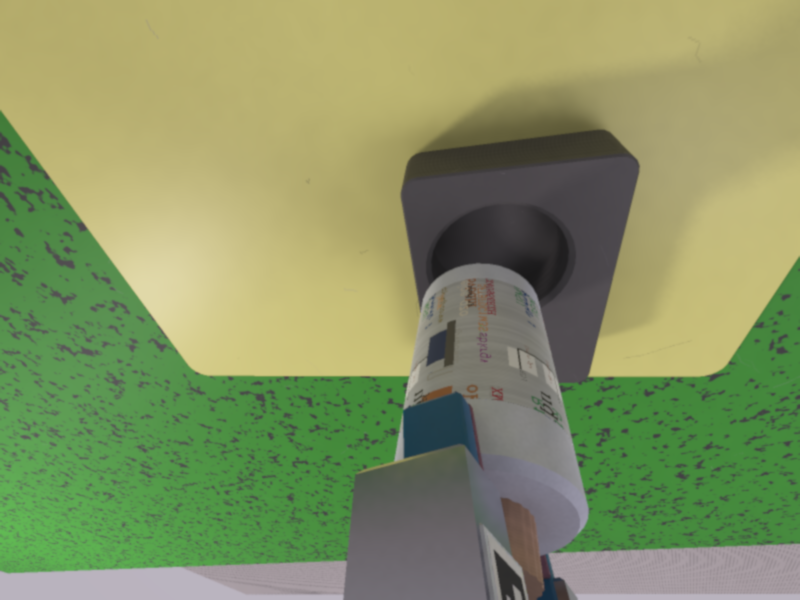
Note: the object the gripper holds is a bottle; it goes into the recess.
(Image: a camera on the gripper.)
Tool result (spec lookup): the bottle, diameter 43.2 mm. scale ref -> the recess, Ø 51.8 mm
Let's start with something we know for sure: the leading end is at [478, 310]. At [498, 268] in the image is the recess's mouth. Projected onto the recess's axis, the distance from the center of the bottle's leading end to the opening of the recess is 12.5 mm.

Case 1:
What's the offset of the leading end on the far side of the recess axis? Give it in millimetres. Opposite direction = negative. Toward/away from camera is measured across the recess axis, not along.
9

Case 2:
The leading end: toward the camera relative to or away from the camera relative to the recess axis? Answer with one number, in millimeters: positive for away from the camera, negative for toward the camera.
9

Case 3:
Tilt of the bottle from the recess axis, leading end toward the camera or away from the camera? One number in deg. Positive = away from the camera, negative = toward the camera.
6

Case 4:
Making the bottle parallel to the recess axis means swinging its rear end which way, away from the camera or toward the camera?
away
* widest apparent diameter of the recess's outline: 140 px
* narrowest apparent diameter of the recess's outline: 109 px
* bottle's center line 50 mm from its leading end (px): [481, 419]
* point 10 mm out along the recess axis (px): [501, 284]
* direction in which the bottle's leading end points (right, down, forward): [0.15, -0.58, 0.80]
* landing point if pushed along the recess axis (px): [476, 289]
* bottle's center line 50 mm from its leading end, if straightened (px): [489, 430]
